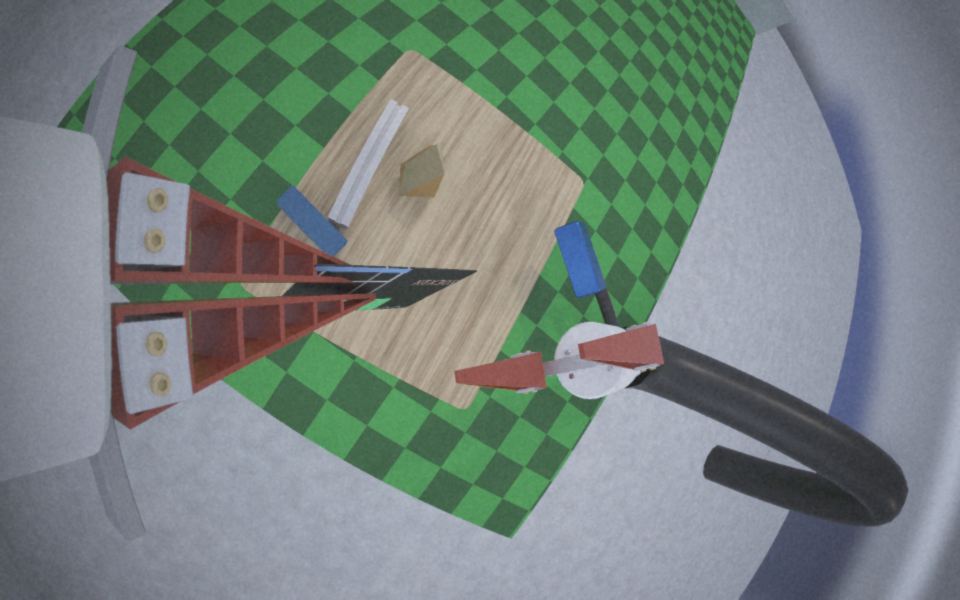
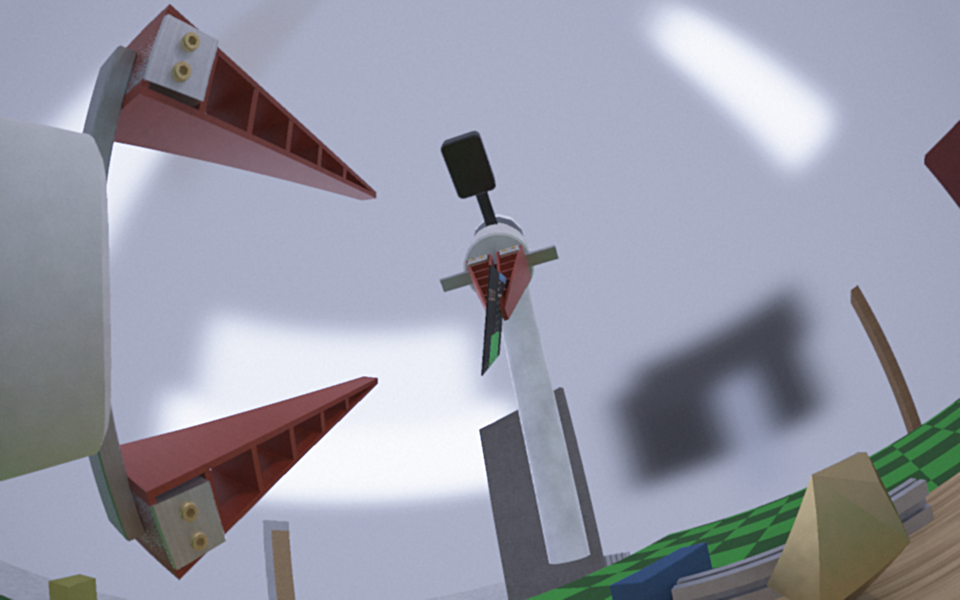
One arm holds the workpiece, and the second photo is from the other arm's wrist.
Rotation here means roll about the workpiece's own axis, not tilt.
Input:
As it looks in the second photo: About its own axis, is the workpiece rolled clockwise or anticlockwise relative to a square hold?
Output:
clockwise
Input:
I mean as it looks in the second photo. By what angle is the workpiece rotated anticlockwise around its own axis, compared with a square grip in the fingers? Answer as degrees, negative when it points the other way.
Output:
-20
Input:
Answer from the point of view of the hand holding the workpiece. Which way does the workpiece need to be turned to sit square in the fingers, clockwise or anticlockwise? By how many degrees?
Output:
clockwise, 20°
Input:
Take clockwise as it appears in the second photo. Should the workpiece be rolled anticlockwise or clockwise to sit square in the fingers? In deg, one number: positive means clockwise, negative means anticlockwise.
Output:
-20
